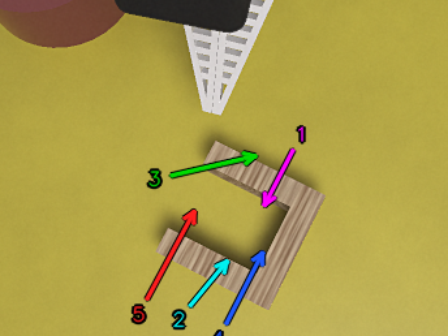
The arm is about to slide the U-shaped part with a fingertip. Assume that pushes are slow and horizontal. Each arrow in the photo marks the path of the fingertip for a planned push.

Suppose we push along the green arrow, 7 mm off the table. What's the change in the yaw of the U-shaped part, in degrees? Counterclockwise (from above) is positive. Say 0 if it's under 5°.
-28
